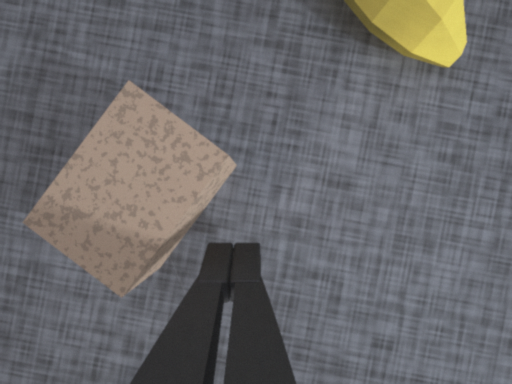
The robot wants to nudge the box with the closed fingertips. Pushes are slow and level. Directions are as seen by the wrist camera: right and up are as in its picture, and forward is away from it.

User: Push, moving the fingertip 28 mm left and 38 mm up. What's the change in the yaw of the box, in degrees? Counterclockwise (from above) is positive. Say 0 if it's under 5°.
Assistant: 34

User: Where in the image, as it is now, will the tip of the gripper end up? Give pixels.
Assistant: [166, 161]

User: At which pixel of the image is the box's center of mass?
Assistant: [146, 189]

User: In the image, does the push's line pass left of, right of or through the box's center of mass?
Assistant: Right of it
